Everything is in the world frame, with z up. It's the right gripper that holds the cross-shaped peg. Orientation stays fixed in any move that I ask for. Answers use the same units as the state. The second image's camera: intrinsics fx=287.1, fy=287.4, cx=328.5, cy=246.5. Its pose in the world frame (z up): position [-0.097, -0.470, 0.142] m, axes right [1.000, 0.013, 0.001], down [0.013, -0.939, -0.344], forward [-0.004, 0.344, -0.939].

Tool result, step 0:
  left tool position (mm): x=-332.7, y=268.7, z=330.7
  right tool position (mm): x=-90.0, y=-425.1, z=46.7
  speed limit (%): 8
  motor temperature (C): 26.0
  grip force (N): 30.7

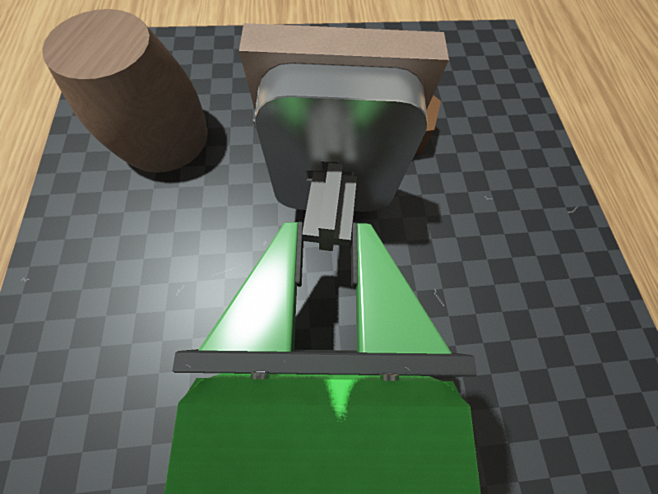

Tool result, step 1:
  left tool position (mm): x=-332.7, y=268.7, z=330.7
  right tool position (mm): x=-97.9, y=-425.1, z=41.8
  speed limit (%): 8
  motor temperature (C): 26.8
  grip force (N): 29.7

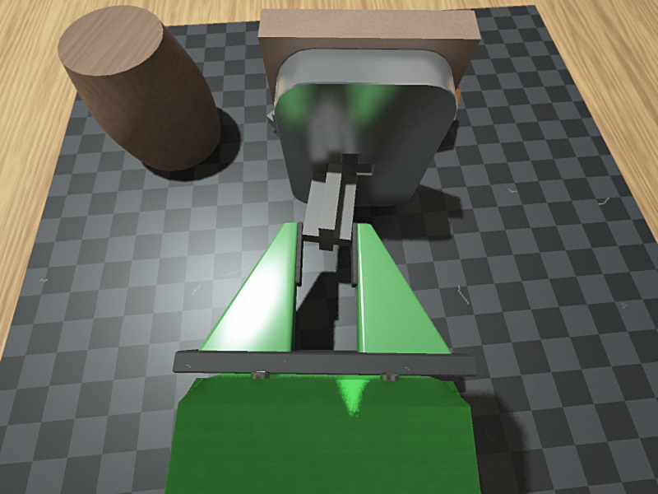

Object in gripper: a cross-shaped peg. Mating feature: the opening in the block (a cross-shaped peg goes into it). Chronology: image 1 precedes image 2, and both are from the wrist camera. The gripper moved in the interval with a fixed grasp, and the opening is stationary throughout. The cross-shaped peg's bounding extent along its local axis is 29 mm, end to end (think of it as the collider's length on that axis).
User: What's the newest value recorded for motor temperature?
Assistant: 26.8 C
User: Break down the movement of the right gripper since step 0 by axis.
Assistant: x=-7.9, y=0.0, z=-4.9
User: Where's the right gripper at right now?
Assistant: x=-97.9, y=-425.1, z=41.8
